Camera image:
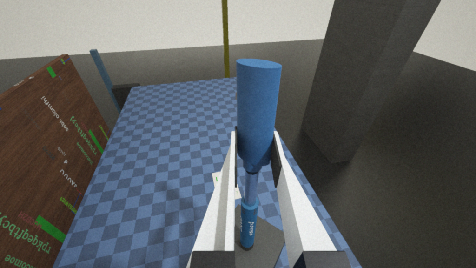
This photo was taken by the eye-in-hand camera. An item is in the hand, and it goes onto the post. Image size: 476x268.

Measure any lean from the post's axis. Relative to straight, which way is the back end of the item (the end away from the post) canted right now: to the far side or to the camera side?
Far side
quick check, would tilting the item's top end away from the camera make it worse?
yes
